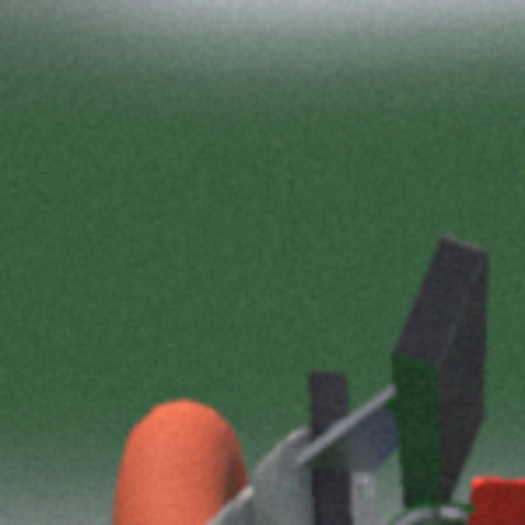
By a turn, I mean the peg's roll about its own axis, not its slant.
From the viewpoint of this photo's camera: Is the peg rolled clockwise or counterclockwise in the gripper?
Clockwise
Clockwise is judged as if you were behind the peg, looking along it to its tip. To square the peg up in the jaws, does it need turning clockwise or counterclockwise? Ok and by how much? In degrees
24 degrees clockwise
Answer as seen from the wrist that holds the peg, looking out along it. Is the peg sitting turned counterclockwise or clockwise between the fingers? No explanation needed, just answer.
Counterclockwise
